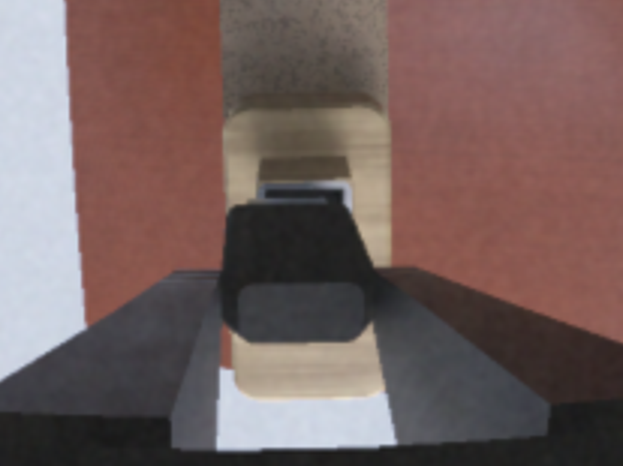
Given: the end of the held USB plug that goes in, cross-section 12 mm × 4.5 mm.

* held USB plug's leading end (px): (286, 212)
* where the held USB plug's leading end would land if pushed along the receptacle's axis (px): (286, 208)

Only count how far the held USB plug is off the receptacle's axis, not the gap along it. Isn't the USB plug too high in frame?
No

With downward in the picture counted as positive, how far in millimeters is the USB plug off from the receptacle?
+0.7 mm
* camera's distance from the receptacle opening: 14.7 cm
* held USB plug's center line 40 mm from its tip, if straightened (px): (281, 303)
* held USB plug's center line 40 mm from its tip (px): (299, 302)

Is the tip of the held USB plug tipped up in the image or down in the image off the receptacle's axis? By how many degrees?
0 deg
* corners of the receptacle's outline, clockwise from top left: (264, 189), (345, 187), (345, 218), (265, 220)
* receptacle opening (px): (304, 204)

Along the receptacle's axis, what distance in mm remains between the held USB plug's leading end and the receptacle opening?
Unclear from nearly end-on: about 0 to 12 mm. A side view would settle it.
